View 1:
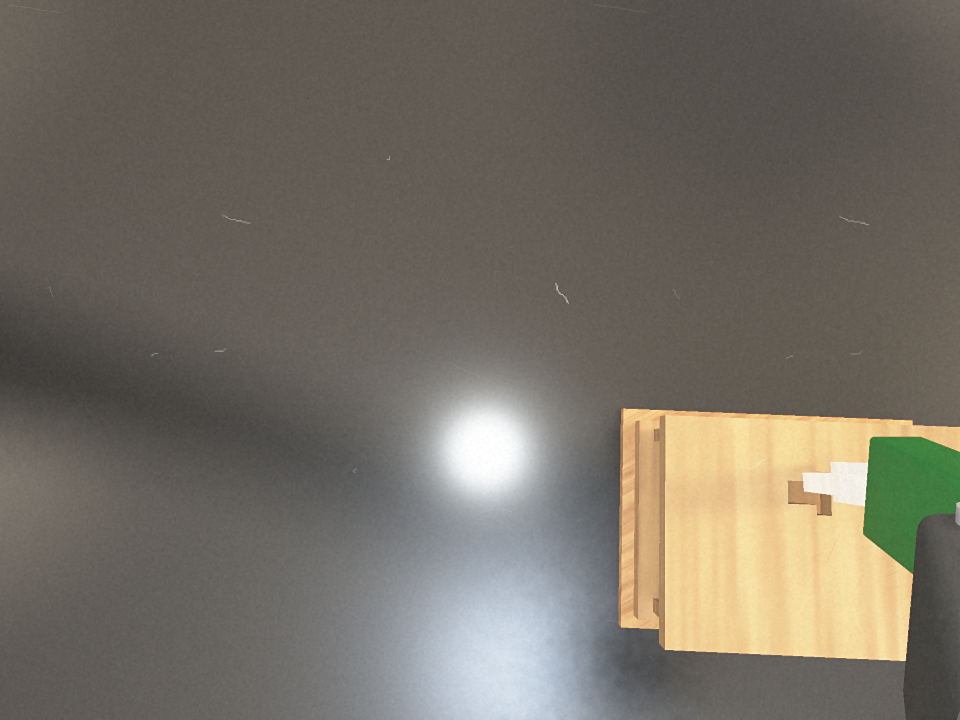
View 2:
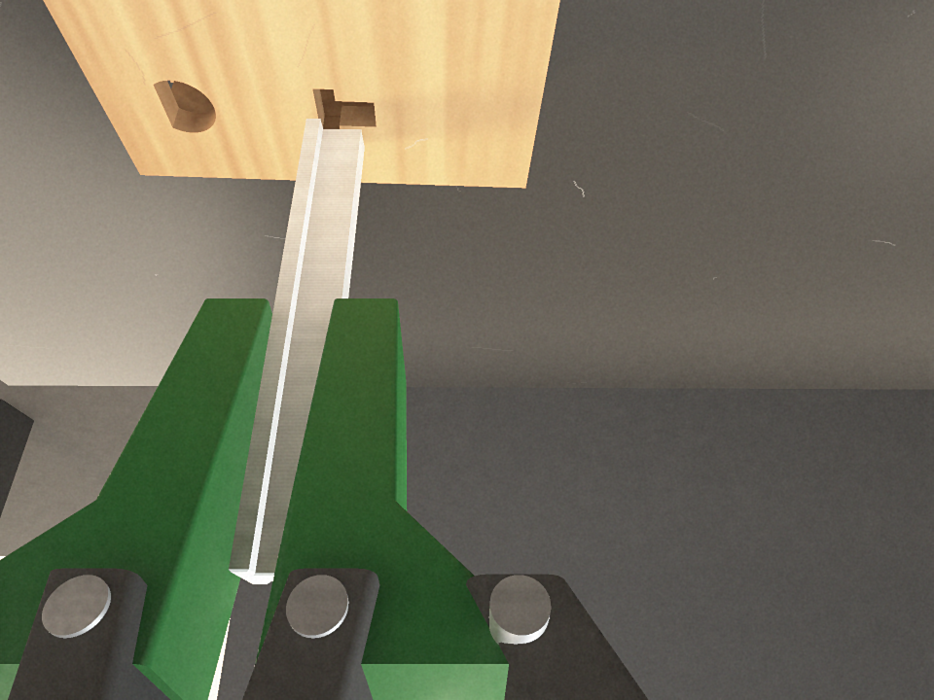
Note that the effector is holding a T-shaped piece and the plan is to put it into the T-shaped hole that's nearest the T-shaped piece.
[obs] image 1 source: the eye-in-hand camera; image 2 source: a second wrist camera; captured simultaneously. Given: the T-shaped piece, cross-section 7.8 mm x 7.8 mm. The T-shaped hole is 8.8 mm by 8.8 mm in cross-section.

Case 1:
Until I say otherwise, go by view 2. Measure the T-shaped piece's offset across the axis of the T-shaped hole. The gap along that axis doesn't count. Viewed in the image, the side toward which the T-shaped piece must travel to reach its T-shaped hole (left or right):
Right
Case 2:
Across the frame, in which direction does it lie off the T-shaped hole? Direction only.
left
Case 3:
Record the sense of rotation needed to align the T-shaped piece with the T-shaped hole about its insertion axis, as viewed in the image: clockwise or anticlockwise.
clockwise
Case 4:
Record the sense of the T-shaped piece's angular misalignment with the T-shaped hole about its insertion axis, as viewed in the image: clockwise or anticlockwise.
anticlockwise
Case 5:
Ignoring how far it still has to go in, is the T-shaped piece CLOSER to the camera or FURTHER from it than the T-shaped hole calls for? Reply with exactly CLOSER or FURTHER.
FURTHER
